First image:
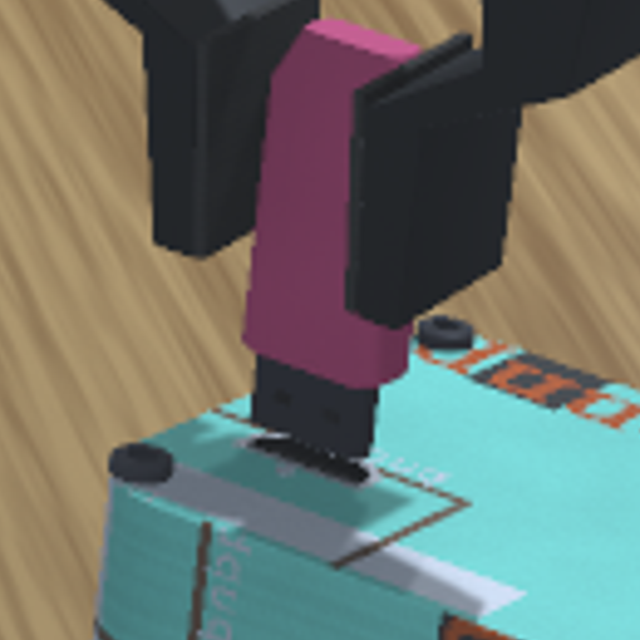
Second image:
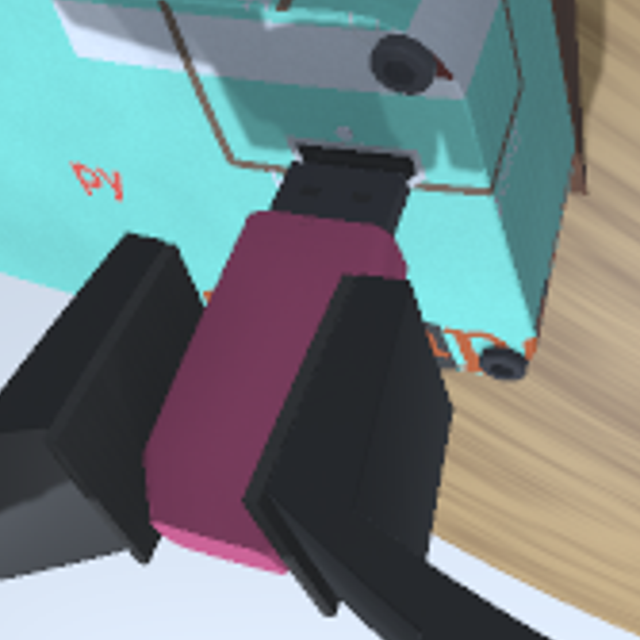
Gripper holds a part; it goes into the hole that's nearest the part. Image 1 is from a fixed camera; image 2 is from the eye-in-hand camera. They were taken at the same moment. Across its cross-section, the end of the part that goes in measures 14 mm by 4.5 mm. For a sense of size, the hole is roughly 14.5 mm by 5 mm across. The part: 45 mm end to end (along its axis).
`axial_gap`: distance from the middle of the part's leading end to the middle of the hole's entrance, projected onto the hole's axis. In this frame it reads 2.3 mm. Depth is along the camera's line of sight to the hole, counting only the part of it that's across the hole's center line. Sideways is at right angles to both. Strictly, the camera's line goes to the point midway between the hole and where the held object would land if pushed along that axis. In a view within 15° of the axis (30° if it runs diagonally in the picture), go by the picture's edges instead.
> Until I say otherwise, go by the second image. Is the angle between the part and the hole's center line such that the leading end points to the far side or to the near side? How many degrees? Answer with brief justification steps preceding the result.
If it were straight, the part would be seen about 54° from end-on
It's seen about 54° from end-on
Its rear end leans 54 - 54 = 0°
Answer: 0°
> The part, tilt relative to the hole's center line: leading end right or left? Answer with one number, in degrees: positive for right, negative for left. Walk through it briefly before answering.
Leading end at (352, 179)
30 mm back along its center line: (265, 407)
If it were straight, that would be at (265, 407)
The difference has a component of 0.0 px left
At about 10.82 px/mm, that's 0.0 / 10.82 = 0.0 mm
Its rear end leans asin(0.0 / 30) = 0° that way
Answer: 0
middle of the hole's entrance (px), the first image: (313, 458)
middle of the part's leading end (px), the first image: (314, 438)
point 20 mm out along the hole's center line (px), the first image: (334, 285)
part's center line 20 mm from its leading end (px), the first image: (335, 264)
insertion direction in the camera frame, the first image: [-0.18, 0.93, 0.33]
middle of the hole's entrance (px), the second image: (357, 164)
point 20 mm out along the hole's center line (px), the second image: (301, 305)
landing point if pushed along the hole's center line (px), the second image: (358, 164)
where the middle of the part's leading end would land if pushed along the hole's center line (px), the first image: (312, 457)
